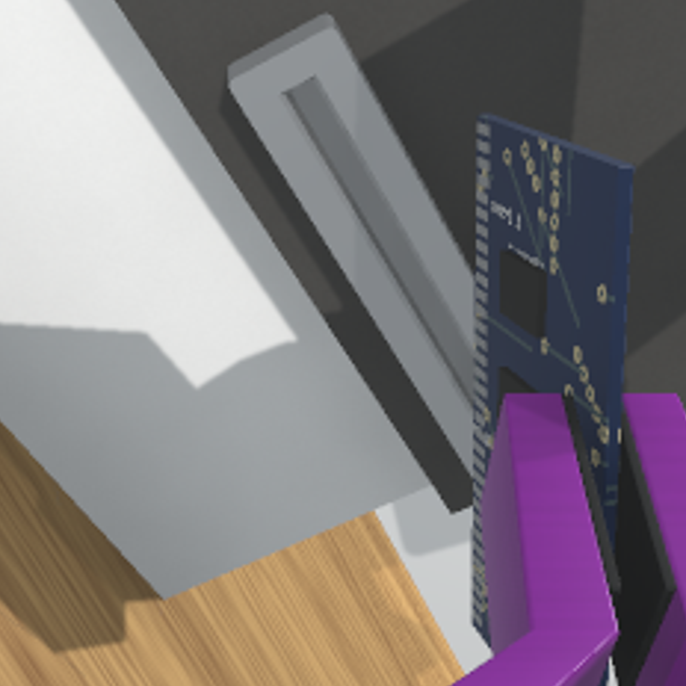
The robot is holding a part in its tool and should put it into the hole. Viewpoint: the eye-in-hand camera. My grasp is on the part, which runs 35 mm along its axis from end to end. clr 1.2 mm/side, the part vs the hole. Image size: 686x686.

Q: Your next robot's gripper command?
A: Swing the part's tail end 14 deg to the left and 15 deg away from the viewer, pivoting on its leading end. Twist it 29 deg anticlockwise, as seen from its tail end. Shift the part 4.0 mm to the left and 1.5 mm toward the viewer. Then push it straight in.
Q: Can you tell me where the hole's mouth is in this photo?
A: (415, 286)
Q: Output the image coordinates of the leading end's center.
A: (479, 384)
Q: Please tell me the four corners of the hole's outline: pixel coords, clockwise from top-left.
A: (285, 96), (313, 81), (520, 440), (496, 451)
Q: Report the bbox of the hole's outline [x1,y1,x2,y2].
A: [285, 81, 520, 451]
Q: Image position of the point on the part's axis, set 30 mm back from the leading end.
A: (590, 482)
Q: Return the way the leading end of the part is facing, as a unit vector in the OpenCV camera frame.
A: [-0.19, -0.29, 0.94]
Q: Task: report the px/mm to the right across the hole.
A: 7.3
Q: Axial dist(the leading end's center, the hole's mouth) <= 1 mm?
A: No
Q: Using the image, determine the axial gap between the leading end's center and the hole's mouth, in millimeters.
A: 21.4 mm
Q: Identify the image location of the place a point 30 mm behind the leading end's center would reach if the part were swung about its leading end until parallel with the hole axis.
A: (540, 563)
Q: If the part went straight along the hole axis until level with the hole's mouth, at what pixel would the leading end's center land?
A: (446, 285)
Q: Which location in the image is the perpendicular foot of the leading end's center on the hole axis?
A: (445, 385)
